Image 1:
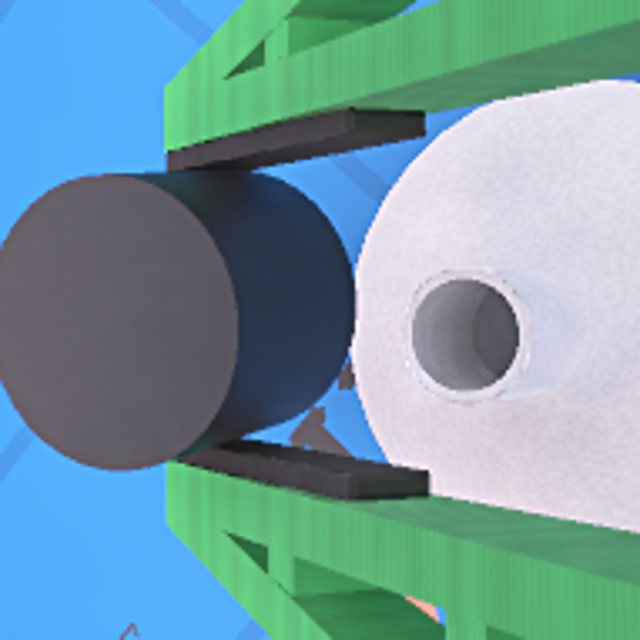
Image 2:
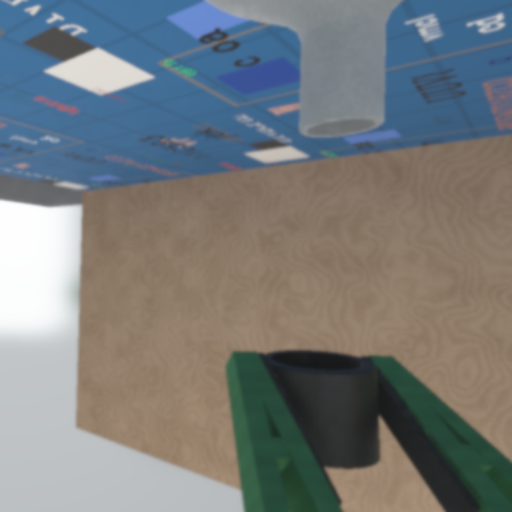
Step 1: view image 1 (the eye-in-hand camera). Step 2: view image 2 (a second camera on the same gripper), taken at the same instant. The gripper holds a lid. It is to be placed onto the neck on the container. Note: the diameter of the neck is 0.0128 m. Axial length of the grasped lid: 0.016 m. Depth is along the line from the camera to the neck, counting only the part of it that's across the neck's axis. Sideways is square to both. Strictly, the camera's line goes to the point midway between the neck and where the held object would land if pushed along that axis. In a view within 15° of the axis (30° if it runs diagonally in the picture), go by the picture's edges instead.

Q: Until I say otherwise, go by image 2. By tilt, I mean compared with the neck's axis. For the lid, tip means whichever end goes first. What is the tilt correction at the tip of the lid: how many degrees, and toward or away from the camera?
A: 4° away from the camera
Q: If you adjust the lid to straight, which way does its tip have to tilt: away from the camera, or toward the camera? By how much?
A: Away from the camera, 4 degrees
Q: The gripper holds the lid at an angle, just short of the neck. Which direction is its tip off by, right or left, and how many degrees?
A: Left, 3 degrees
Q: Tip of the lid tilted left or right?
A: Left
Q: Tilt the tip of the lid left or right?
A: Right
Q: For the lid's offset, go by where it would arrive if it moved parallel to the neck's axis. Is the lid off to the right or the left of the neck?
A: It's off to the left.
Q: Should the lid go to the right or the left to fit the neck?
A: It should go to the right.
